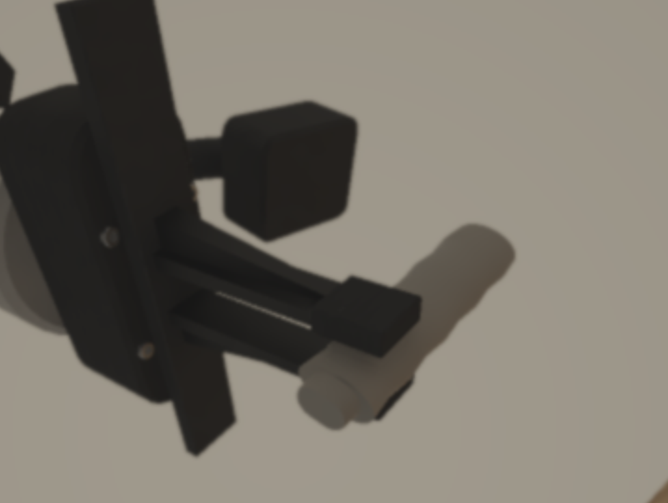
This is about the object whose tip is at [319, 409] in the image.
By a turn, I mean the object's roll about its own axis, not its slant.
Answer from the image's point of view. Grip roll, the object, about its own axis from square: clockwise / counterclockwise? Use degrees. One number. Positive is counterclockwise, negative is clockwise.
-15
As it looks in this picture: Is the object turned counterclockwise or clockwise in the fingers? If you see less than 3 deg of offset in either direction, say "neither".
Clockwise
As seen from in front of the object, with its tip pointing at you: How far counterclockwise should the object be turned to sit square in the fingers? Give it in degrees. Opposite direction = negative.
15
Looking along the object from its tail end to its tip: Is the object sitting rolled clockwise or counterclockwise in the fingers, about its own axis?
Counterclockwise
